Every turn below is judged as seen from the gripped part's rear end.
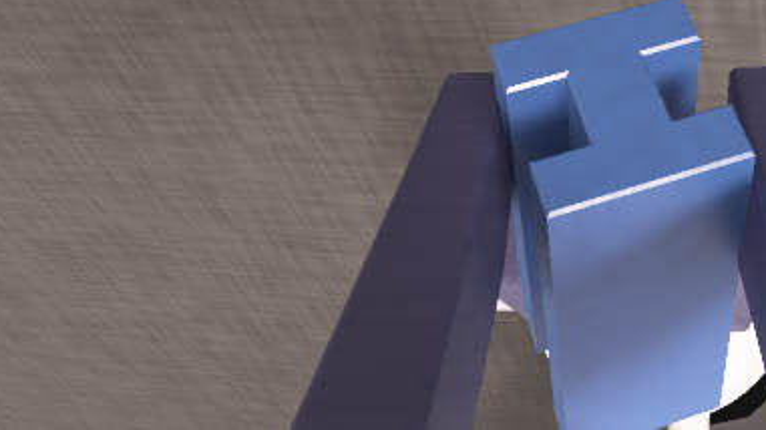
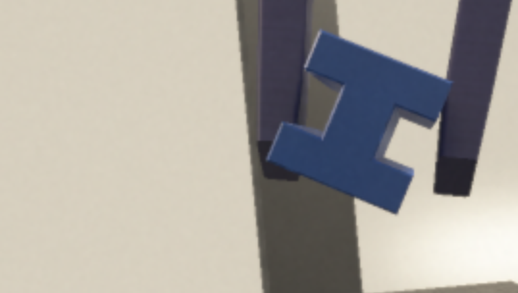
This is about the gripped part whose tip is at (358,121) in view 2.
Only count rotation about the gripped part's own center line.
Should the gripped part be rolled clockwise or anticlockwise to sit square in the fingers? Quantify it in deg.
clockwise, 17°
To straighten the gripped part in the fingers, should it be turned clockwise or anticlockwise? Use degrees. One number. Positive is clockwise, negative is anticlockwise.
17
